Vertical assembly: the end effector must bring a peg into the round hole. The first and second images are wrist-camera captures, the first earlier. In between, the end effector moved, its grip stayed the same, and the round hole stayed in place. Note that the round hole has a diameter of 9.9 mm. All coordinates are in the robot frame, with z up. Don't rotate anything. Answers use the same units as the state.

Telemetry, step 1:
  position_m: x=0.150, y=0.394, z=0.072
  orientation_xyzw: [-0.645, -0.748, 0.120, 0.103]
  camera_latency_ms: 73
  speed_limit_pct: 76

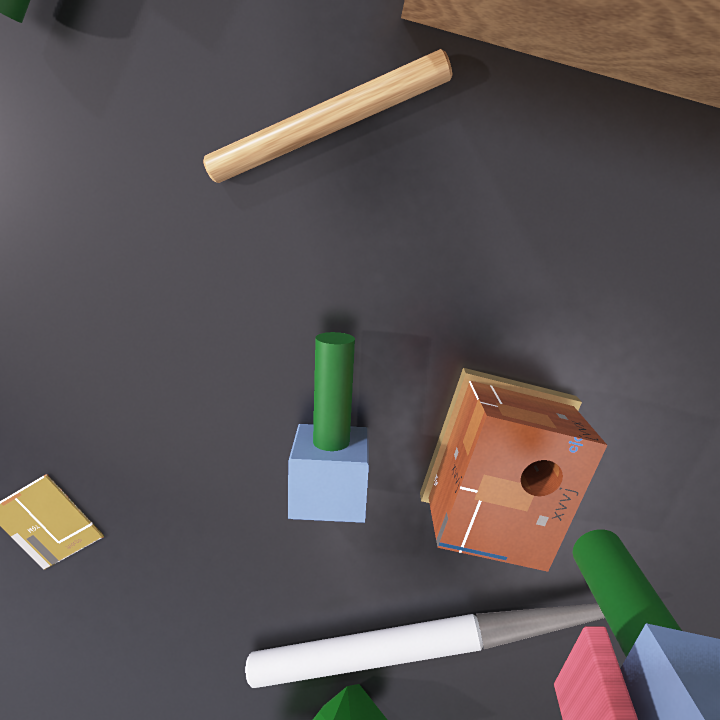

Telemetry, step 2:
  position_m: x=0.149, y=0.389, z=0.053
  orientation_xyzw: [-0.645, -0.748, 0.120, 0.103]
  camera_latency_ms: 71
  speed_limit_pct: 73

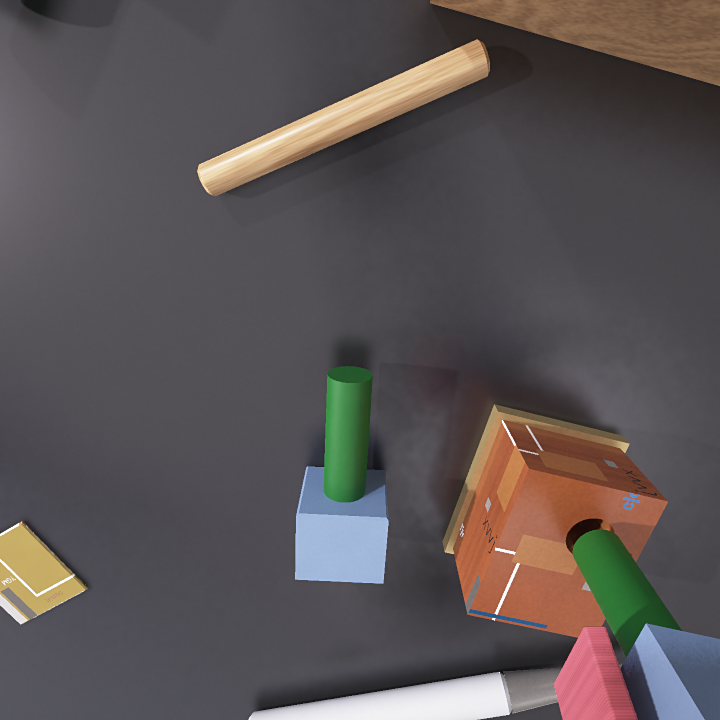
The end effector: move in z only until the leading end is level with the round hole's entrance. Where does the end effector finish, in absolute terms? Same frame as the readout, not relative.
x=0.149, y=0.389, z=0.050
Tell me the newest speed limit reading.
73%
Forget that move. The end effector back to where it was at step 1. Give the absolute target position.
x=0.150, y=0.394, z=0.072
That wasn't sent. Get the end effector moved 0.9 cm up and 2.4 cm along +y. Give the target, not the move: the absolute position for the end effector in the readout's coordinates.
x=0.149, y=0.413, z=0.062
